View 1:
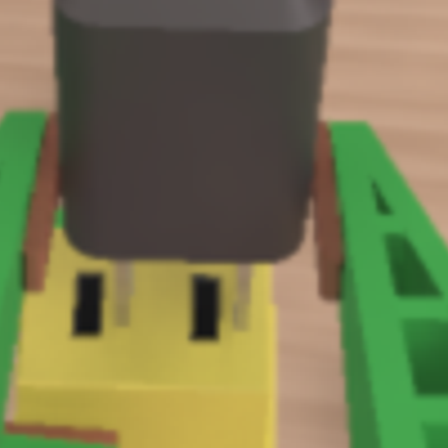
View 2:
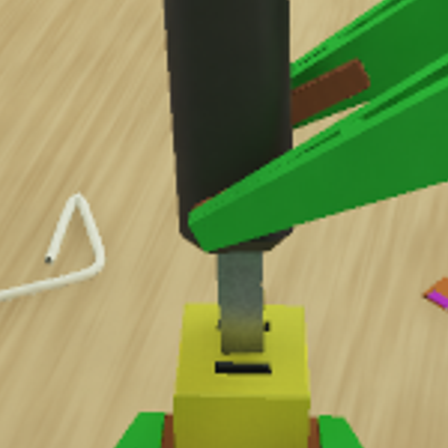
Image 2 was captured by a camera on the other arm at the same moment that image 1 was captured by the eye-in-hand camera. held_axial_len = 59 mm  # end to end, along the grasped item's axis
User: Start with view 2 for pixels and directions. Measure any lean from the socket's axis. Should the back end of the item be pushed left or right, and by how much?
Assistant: Right, 4°
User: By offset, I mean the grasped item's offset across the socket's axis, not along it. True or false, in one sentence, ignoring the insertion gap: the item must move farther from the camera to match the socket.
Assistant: False, it must not move farther from the camera.
